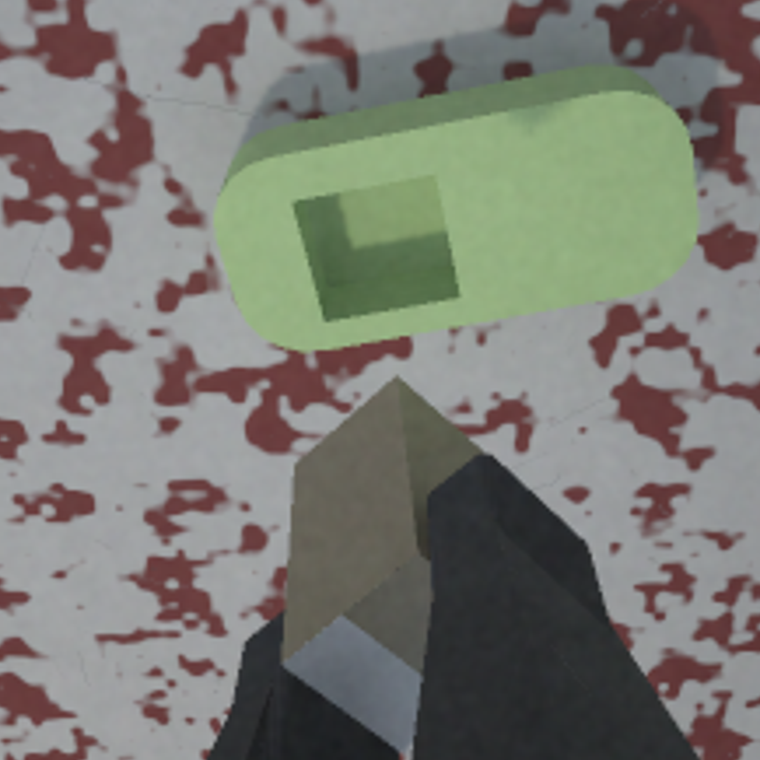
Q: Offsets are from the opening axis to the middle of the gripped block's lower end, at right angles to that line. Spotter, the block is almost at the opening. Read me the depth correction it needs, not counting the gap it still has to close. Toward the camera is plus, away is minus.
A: +4.0 mm
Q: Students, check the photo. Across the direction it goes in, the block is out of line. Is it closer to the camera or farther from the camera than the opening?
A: Farther
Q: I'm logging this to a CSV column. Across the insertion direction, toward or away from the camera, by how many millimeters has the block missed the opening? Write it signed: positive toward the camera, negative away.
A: -4.0
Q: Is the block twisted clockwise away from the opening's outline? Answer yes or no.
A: No
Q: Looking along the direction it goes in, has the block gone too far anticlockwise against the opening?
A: Yes
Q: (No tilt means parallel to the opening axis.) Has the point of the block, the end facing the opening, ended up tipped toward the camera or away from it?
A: Away from it
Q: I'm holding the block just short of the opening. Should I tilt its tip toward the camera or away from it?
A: Toward the camera.
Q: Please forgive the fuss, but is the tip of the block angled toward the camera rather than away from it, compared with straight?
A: No
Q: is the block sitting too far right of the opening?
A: yes
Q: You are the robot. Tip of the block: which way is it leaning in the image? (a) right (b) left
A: b
